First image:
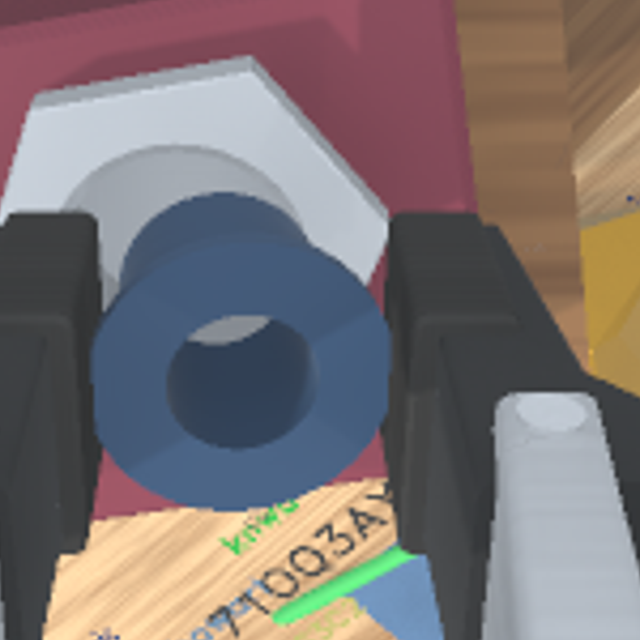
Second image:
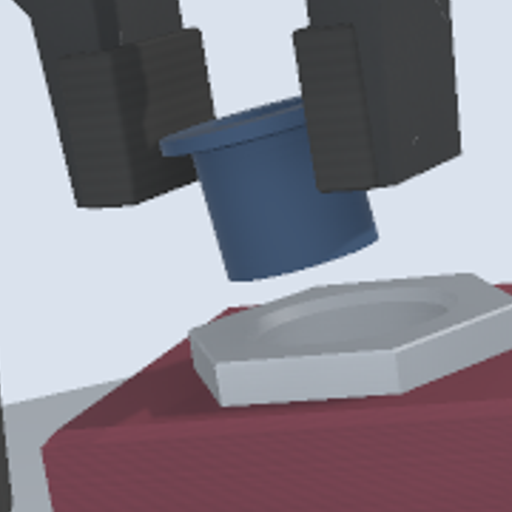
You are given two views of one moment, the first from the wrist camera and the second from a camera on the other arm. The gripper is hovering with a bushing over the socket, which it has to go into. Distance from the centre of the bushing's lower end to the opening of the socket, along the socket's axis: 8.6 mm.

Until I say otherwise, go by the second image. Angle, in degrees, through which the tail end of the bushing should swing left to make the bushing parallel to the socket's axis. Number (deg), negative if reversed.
-7
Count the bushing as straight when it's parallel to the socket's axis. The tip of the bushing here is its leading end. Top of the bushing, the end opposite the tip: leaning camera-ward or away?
Away
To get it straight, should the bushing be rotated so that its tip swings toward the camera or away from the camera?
Away from the camera
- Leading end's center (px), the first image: [219, 284]
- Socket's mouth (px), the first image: [179, 266]
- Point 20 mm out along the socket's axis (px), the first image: [170, 359]
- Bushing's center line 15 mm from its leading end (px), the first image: [236, 355]
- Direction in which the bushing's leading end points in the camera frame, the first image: [-0.12, -0.42, 0.90]
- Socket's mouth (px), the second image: [351, 315]
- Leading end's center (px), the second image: [303, 257]
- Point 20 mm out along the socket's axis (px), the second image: [328, 169]
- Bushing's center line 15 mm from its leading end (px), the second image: [272, 149]
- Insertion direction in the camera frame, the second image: [0.14, 0.97, 0.19]
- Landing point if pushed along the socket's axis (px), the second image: [313, 320]
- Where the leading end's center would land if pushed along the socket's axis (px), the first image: [220, 248]
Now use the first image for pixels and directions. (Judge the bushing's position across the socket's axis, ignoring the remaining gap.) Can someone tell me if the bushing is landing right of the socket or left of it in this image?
It's landing right of it.
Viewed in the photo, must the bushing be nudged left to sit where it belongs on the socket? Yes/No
Yes
